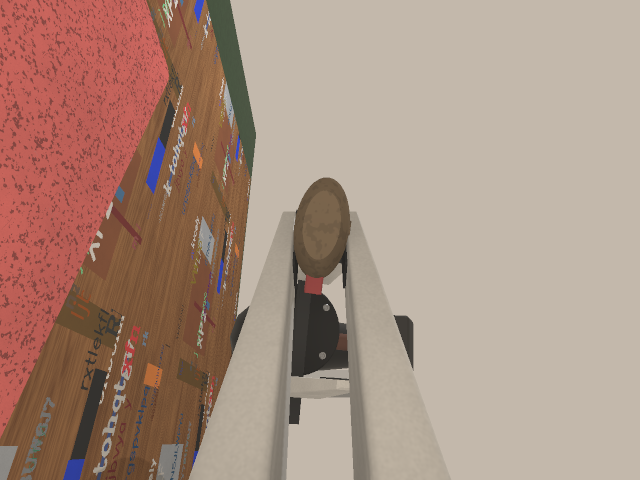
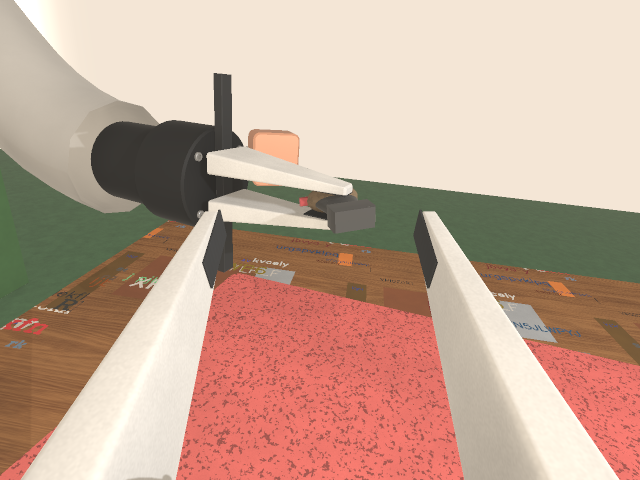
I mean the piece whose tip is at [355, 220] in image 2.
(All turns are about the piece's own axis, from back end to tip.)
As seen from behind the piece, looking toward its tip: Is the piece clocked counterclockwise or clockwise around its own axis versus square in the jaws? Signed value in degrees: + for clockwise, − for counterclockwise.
8

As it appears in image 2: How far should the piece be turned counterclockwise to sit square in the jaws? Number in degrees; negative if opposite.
-8
